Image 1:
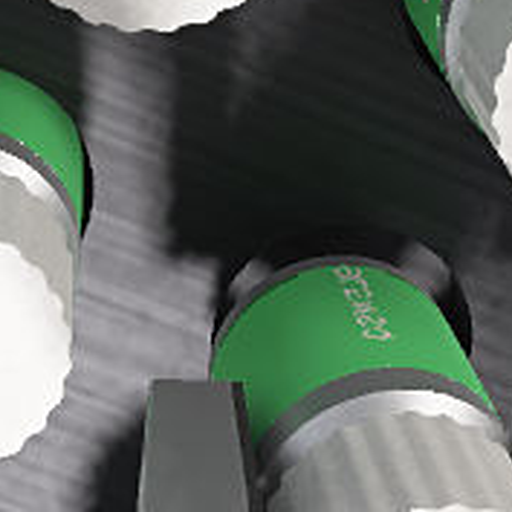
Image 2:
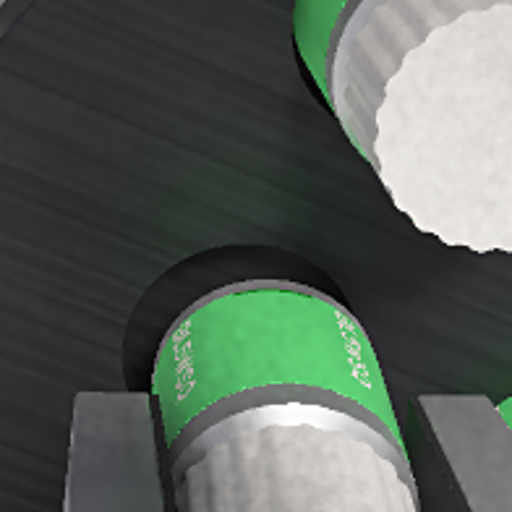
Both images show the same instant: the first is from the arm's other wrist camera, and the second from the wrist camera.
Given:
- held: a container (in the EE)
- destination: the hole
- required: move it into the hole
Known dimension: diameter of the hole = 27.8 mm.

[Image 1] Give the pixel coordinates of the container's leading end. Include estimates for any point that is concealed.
[325, 357]

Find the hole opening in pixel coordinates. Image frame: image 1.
[342, 343]

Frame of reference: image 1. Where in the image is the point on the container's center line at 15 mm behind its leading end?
[361, 448]

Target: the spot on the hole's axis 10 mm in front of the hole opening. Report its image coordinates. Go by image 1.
[358, 401]

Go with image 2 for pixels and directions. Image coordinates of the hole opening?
[240, 352]

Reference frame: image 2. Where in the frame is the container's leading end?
[263, 370]

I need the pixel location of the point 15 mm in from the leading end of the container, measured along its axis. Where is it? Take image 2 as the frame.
[277, 454]

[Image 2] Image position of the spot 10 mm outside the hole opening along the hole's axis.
[254, 404]

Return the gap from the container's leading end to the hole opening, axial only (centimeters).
0.30

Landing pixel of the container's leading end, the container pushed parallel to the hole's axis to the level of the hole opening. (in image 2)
[258, 355]

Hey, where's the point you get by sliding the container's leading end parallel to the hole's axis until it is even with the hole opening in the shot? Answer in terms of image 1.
[321, 340]

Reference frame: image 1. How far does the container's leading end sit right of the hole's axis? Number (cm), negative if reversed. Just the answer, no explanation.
-0.20

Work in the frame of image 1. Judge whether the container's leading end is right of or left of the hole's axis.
left

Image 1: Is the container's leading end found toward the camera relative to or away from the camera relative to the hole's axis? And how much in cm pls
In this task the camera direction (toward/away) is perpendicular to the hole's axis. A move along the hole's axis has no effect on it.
0.10 cm toward

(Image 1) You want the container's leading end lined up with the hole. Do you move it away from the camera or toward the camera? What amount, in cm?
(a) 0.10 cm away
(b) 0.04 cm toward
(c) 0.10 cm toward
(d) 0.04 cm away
a

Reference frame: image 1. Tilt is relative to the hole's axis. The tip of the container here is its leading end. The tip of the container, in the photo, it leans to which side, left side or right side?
left

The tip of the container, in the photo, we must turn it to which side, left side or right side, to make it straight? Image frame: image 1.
right
